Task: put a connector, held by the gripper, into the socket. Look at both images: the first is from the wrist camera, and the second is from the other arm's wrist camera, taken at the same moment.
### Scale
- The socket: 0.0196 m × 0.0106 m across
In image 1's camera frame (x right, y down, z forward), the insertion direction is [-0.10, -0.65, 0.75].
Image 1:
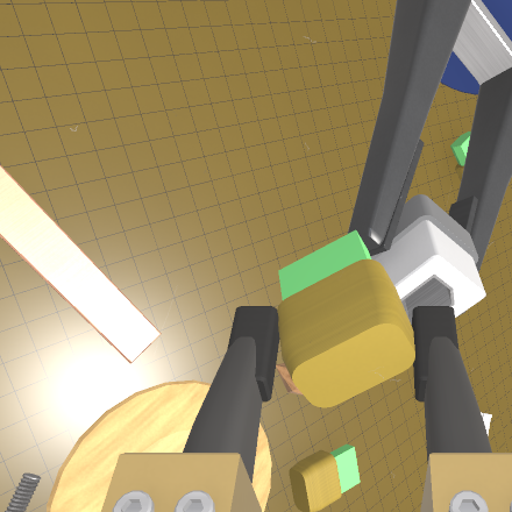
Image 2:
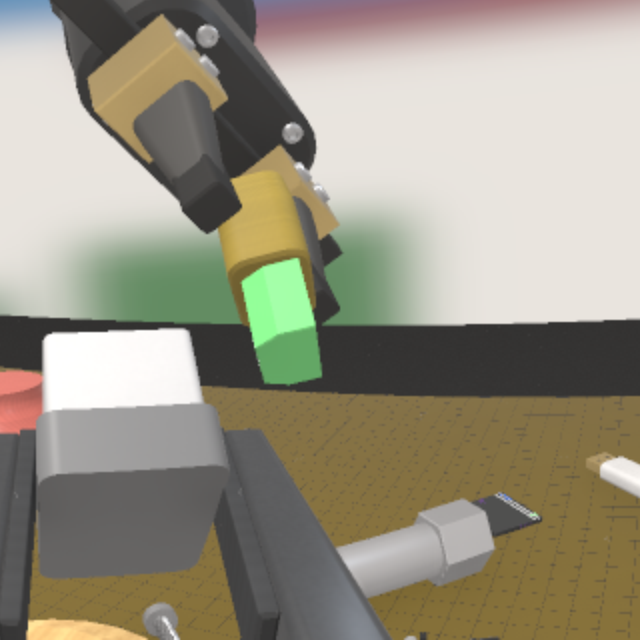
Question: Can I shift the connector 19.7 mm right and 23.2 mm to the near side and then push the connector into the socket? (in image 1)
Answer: No. That move goes the wrong way. Tilt the connector's rear end 7° left and 6° to the far side, pivoting on its tip. Twist it 20° counterclockwise, as seen from its rear end. Shift the connector 19.7 mm right and 23.2 mm to the far side. Then push it straight in.
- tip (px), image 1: (327, 266)
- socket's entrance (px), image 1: (418, 309)
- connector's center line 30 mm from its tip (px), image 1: (352, 358)
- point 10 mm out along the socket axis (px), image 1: (424, 338)
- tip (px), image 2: (289, 360)
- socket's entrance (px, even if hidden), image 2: (111, 391)
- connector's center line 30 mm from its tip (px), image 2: (256, 219)
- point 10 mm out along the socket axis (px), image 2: (105, 342)
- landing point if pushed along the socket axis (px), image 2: (297, 385)
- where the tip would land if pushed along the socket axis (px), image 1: (326, 251)

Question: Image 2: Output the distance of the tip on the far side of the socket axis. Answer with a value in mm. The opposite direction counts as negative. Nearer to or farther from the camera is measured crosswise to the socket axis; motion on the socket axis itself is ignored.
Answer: 9.4

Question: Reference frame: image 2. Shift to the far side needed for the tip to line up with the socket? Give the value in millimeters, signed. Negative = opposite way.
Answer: -9.4
